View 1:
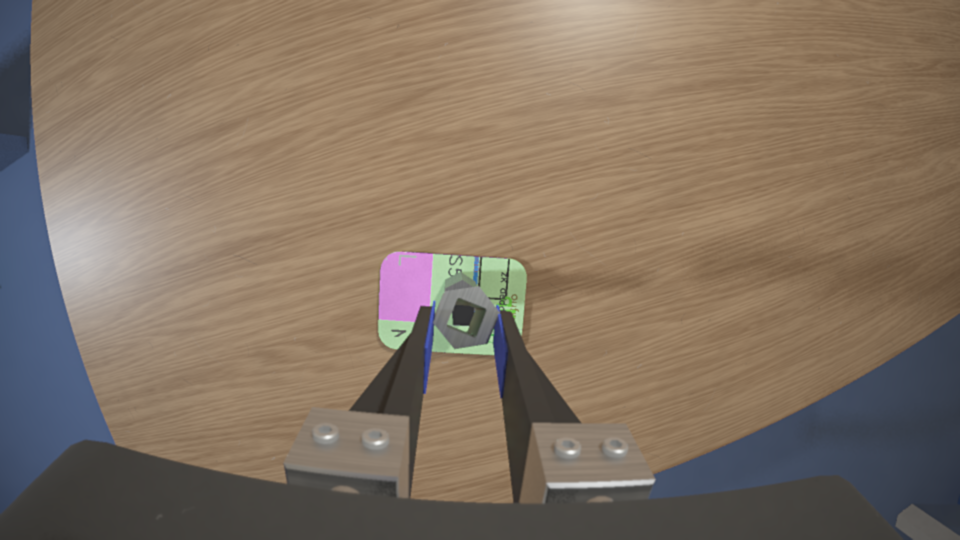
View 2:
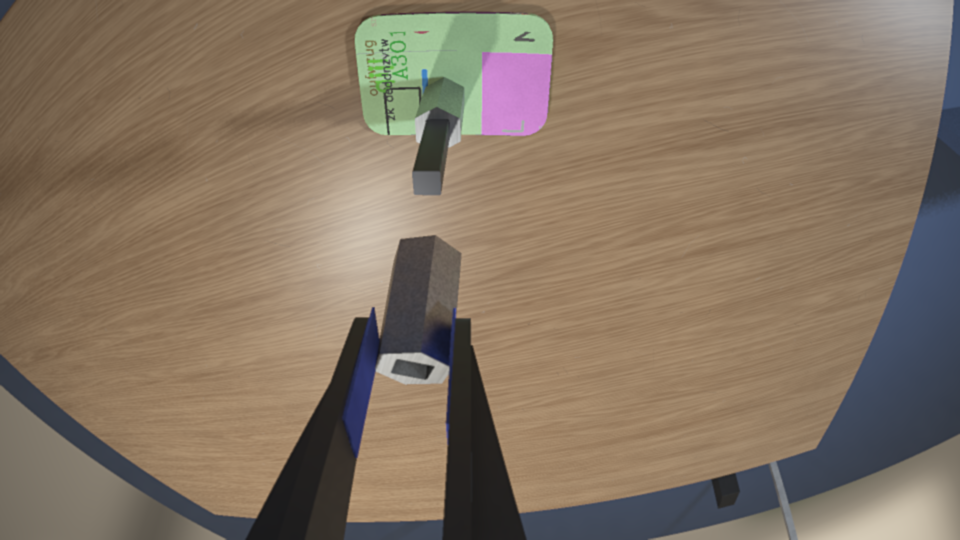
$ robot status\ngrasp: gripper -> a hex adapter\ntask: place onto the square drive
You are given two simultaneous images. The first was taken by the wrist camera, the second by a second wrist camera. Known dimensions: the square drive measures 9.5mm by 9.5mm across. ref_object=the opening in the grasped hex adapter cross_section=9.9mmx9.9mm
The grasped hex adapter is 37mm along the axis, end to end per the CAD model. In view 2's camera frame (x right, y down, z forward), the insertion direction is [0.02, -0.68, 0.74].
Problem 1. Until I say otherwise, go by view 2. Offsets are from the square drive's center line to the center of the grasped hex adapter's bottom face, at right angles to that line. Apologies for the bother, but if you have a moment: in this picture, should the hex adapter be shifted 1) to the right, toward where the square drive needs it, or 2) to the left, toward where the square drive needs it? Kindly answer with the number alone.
2
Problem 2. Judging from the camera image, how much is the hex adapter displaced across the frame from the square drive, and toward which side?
4.1 mm toward the right
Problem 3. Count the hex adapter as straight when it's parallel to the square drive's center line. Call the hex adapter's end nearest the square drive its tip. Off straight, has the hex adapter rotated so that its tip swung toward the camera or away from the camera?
Toward the camera
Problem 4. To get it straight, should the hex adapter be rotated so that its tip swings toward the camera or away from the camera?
Away from the camera
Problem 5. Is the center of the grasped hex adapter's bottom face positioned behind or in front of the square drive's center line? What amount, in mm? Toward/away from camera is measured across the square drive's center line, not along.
Behind, 5.6 mm
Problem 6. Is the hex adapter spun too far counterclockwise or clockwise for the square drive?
Clockwise
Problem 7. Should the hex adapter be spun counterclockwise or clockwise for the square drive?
Counterclockwise
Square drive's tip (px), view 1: [463, 315]
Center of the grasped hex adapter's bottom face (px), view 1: [459, 315]
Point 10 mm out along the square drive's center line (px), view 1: [464, 320]
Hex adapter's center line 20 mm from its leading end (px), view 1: [463, 316]
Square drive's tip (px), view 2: [426, 183]
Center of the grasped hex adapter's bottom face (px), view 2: [427, 255]
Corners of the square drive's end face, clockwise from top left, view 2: [411, 171], [440, 171], [441, 195], [413, 195]
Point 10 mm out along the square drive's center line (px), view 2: [423, 200]
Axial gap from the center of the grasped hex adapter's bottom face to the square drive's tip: 29.8 mm
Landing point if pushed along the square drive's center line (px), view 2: [436, 199]
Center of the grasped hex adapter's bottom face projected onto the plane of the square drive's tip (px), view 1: [458, 301]
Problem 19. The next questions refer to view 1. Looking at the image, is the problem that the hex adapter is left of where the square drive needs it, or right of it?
It's left of it.
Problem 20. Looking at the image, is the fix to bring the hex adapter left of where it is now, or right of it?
The fix is to bring it right.
